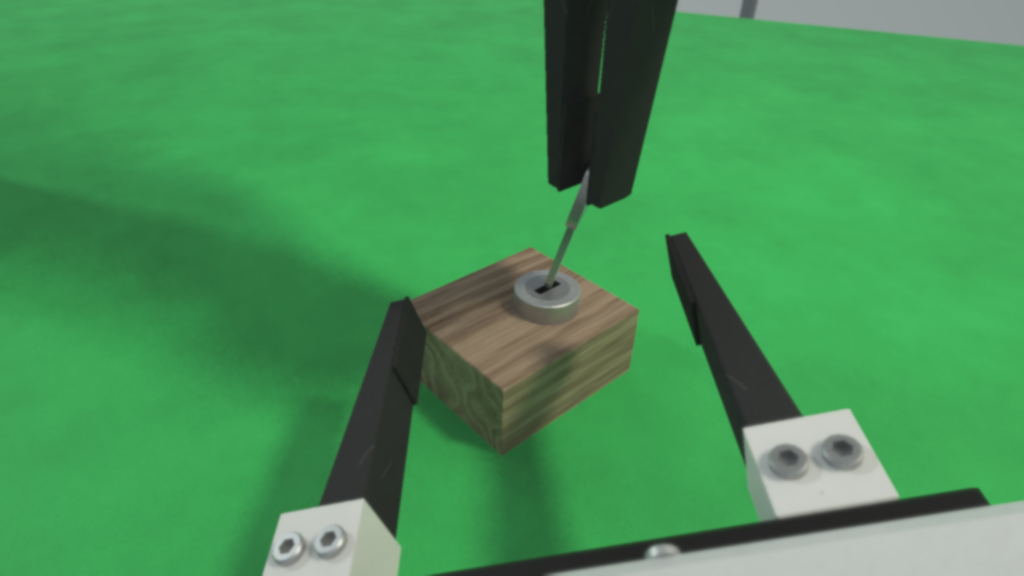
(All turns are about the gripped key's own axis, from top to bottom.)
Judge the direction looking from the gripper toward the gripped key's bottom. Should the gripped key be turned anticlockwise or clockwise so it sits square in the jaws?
Clockwise
